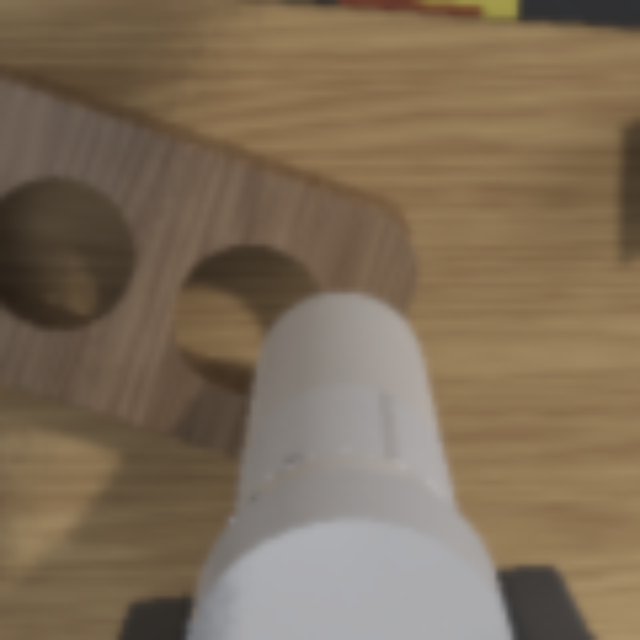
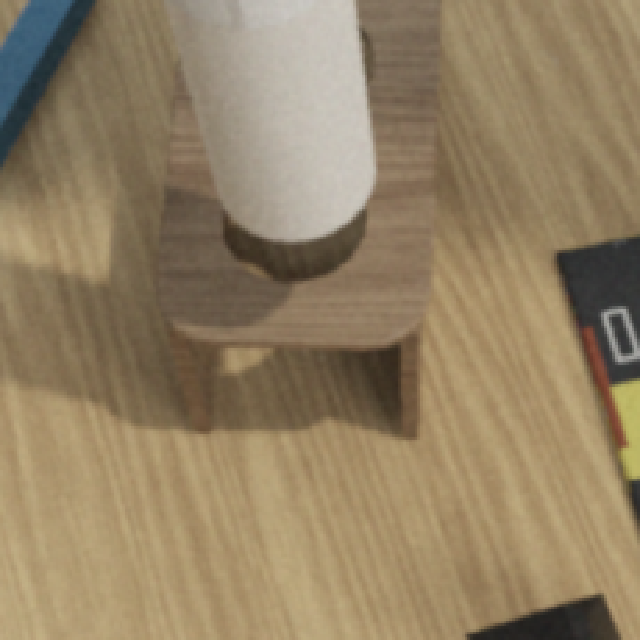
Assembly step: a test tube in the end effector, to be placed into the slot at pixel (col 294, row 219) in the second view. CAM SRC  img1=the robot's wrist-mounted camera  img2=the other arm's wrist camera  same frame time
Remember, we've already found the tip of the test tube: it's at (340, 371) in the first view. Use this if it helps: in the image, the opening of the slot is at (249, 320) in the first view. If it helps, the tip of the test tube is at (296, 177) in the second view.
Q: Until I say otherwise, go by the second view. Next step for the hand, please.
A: Tilt the test tube's back end 3° to the right, pivoting on its leading end. Shift the test tube 1 mm to the left and 13 mm away from the viewer. Then guide it straight in.
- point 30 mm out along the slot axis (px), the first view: (243, 363)
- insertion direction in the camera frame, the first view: [-0.07, -0.16, 0.98]
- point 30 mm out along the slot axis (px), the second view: (278, 102)
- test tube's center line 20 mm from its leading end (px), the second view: (278, 87)
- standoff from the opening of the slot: 30 mm
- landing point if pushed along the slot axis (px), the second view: (309, 288)
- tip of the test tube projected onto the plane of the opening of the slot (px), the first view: (335, 327)
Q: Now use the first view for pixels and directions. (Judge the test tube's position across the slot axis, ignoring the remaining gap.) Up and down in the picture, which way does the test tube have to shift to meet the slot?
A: Up
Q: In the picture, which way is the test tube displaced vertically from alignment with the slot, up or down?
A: Down
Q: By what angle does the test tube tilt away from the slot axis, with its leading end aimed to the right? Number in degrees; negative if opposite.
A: 1
